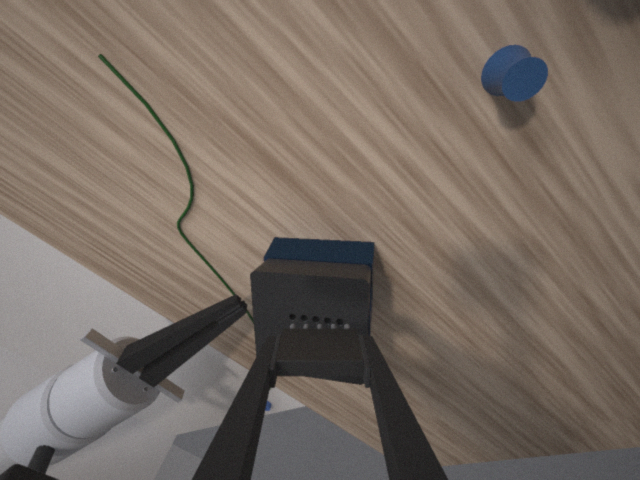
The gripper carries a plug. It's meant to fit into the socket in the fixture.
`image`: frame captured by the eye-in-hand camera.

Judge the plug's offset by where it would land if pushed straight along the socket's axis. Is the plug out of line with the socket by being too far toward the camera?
Yes
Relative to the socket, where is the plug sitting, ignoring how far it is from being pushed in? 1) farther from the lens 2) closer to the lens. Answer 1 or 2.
2
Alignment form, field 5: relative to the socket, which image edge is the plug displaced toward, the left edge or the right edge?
Right edge
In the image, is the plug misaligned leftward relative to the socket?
No
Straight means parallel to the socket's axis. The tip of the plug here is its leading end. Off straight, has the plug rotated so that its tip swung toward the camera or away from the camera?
Away from the camera
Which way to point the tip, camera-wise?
Toward the camera.
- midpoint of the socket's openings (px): (315, 319)
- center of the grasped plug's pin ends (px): (320, 326)
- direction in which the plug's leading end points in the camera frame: [0.00, -0.26, 0.97]
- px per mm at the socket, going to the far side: 1.3
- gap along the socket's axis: 17.7 mm
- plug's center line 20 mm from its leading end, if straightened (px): (311, 346)
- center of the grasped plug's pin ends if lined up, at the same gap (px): (309, 335)
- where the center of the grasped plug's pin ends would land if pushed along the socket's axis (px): (325, 311)
